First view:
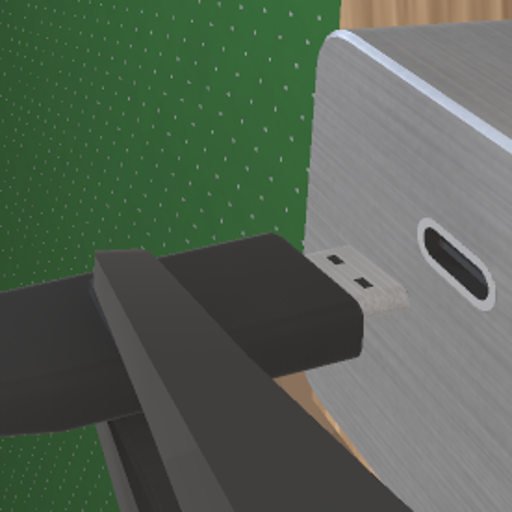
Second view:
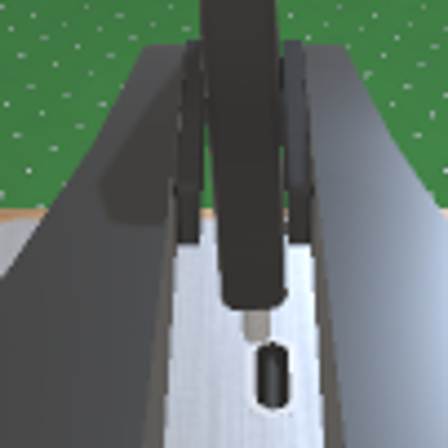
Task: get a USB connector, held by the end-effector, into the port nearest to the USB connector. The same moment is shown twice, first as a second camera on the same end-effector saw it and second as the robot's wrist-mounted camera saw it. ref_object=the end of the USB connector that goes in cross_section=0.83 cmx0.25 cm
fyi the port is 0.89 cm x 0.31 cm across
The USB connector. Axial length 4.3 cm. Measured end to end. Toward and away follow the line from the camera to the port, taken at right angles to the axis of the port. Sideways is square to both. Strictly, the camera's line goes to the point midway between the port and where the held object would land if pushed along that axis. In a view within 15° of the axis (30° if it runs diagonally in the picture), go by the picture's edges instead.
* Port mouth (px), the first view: (454, 262)
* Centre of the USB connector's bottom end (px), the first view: (378, 275)
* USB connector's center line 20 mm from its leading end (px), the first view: (194, 319)
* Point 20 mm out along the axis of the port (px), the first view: (253, 277)
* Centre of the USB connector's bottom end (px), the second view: (256, 310)
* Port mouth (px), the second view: (272, 375)
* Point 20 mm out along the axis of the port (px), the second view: (274, 199)
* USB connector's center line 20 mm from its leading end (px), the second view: (247, 148)
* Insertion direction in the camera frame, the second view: [0.00, 0.89, 0.45]
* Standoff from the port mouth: 6.9 mm
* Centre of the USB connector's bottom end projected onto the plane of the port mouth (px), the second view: (256, 368)
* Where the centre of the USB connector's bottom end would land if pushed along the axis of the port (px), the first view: (446, 270)
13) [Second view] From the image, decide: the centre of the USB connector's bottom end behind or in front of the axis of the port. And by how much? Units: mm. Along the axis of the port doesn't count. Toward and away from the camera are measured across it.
0.9 mm behind
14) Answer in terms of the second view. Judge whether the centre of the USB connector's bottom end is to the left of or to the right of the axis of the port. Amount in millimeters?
1.6 mm left
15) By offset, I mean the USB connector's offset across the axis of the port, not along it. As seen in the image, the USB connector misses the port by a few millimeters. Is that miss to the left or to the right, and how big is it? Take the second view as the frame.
To the left, 1.6 mm
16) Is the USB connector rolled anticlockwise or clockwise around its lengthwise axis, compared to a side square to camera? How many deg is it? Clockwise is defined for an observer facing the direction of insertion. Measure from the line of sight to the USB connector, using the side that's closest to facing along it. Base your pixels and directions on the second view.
2 degrees clockwise
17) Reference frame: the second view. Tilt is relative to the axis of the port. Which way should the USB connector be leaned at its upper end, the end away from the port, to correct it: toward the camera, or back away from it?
Back away from it
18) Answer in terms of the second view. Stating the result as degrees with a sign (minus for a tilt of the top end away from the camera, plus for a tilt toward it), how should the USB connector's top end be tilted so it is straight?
-9°
